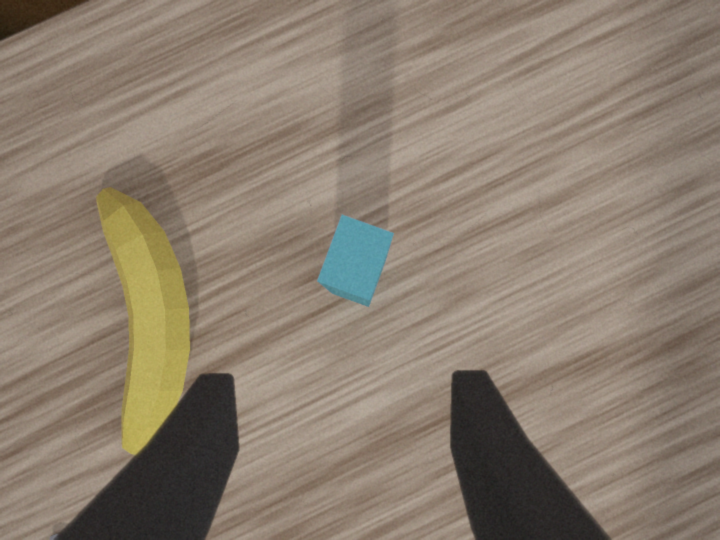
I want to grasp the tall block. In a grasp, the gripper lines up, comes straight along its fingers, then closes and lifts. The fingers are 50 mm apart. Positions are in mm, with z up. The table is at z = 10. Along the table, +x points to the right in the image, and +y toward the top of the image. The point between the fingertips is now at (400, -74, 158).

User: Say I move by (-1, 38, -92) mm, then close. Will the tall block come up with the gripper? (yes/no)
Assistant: yes

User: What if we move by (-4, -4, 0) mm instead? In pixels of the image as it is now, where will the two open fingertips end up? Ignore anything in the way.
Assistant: (221, 429) and (435, 426)

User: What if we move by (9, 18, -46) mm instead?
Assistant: (299, 335) and (459, 333)

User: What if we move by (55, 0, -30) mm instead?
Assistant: (452, 398) and (629, 396)

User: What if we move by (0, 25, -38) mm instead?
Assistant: (265, 312) and (432, 309)
